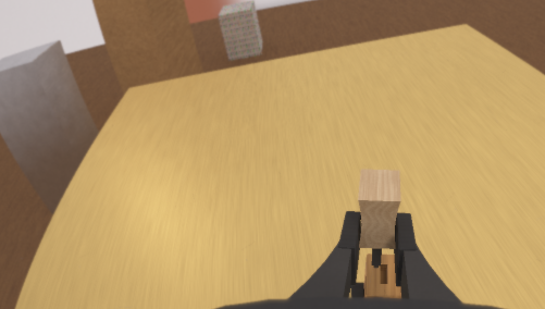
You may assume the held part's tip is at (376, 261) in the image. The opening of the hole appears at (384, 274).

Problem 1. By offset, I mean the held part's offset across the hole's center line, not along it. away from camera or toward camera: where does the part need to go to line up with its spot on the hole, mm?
toward camera, 1 mm

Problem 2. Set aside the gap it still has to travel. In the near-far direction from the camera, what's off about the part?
It's too far from the camera.

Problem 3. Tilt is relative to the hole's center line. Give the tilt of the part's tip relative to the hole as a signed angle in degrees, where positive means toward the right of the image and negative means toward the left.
+2°

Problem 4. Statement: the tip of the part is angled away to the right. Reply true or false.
true

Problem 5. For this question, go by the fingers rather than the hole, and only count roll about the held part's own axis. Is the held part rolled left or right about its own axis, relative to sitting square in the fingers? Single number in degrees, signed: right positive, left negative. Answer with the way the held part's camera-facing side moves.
0

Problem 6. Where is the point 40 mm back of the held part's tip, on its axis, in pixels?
(379, 194)

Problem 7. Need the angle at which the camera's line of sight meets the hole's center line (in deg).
31°

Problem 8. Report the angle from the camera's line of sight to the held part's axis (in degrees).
33°

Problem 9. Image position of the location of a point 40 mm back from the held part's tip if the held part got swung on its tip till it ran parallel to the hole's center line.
(384, 195)

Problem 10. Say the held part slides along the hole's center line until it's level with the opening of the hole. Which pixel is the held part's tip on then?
(375, 271)
